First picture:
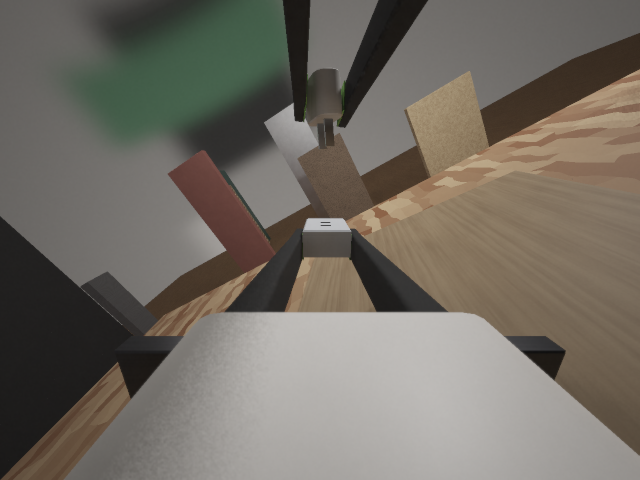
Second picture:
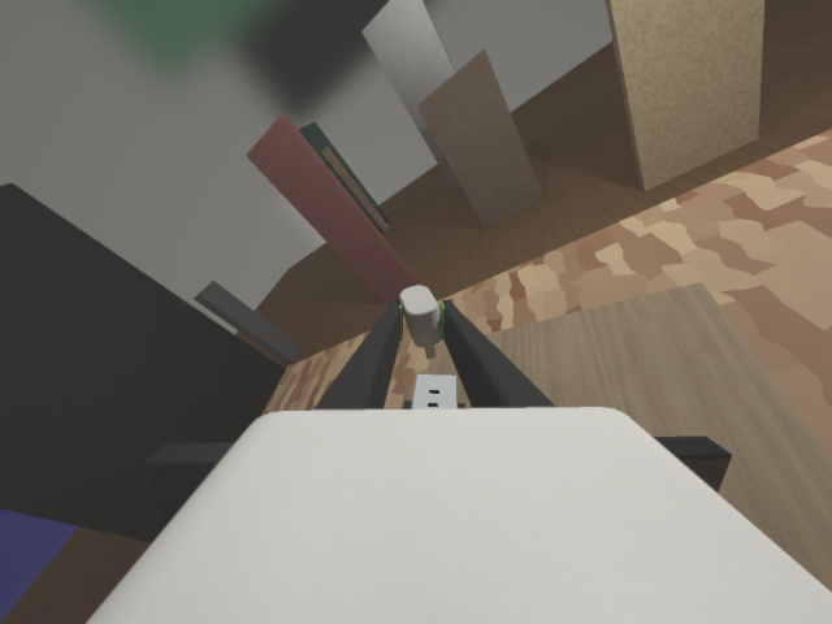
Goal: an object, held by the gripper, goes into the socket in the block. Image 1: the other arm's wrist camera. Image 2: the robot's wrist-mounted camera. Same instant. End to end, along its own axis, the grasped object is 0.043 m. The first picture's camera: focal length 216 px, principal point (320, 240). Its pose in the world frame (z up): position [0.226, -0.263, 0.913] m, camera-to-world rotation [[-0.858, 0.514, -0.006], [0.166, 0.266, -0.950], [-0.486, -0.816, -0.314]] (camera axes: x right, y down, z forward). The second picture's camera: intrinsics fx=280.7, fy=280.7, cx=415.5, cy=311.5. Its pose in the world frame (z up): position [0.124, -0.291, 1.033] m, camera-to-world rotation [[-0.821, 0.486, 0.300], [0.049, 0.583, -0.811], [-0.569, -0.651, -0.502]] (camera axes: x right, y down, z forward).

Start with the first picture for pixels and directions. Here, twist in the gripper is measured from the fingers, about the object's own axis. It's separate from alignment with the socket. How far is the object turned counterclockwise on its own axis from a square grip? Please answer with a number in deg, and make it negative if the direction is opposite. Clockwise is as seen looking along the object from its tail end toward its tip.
14
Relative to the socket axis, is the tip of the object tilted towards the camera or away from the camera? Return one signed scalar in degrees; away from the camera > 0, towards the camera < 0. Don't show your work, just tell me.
0
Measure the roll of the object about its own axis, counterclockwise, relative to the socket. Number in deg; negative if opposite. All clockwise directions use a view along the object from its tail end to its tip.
22
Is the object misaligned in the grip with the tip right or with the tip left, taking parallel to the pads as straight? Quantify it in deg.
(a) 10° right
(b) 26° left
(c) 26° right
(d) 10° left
a
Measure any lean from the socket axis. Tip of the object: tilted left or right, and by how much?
Right by 5°
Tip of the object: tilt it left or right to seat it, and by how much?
Left by 5°
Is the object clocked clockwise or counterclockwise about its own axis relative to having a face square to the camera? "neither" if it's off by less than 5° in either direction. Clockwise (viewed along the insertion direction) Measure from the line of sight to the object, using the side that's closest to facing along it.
Counterclockwise
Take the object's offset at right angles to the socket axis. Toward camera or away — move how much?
5 mm away from the camera.
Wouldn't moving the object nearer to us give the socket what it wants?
No
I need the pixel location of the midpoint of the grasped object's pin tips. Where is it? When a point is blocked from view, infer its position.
(326, 148)
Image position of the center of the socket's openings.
(325, 223)
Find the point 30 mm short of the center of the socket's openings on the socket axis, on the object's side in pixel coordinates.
(325, 185)
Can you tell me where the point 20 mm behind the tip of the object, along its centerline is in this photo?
(324, 117)
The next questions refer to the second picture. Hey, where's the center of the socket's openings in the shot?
(433, 398)
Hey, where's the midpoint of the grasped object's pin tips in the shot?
(428, 351)
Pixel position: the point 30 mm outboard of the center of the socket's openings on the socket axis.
(431, 372)
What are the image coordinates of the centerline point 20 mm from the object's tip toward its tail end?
(423, 328)
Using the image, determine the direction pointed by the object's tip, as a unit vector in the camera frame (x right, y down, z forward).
[0.18, 0.80, 0.57]
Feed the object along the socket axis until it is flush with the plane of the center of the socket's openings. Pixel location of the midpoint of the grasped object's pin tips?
(433, 403)
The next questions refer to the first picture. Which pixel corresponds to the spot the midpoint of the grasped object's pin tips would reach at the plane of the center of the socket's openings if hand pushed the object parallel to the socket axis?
(325, 225)
